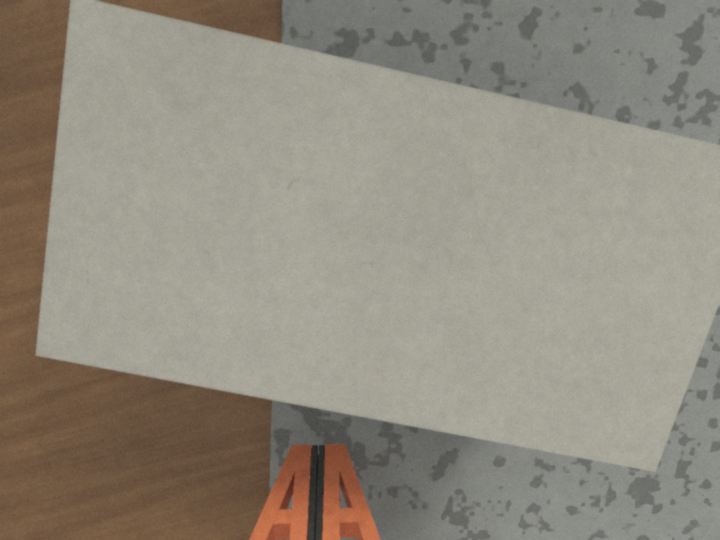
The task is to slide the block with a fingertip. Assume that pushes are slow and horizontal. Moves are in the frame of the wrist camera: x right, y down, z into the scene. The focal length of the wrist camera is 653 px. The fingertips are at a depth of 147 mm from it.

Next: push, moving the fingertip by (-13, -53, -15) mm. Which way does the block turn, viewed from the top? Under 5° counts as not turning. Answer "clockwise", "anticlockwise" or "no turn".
clockwise

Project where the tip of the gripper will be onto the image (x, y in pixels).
(250, 210)

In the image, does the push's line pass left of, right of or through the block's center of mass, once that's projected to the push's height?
Left of it
